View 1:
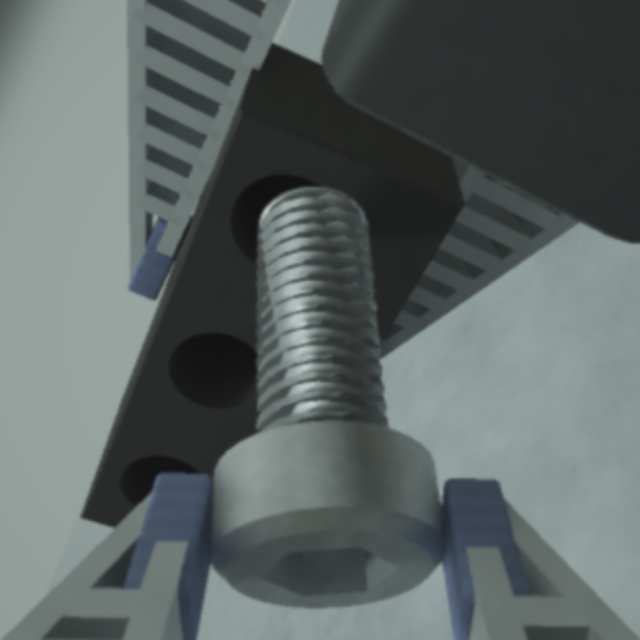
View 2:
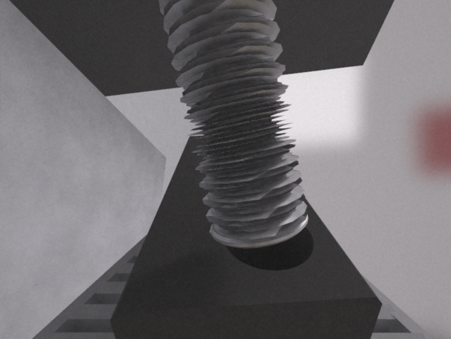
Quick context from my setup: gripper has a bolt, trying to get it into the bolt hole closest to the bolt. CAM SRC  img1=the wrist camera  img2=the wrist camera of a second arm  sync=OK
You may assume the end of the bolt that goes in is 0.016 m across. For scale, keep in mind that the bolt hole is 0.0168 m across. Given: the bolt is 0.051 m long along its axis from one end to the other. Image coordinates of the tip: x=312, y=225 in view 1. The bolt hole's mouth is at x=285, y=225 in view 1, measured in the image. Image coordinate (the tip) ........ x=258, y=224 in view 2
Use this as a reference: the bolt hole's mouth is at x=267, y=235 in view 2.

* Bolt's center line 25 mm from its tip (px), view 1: x=319, y=366
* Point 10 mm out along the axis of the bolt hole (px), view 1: x=281, y=257
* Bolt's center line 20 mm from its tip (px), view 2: x=234, y=98
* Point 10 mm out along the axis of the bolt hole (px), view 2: x=270, y=188
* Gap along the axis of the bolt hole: 6.2 mm
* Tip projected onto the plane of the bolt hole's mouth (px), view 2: x=257, y=254
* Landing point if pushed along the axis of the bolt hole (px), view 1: x=313, y=206

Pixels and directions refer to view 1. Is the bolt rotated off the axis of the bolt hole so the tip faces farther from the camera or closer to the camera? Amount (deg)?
17° closer

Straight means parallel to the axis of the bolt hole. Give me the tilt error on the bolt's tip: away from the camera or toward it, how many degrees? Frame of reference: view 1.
Toward the camera, 17°

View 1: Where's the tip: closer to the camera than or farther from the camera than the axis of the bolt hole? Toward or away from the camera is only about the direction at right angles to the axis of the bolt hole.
Closer

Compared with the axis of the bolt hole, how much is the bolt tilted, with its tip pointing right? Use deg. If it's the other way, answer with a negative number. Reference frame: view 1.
-5

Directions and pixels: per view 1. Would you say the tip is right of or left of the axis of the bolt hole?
Right

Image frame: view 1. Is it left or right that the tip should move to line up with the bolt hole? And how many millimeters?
4.1 mm left

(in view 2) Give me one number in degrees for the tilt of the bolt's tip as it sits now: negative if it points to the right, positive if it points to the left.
-13°

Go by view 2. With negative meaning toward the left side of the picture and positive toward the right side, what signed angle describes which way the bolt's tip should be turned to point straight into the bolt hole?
-13°
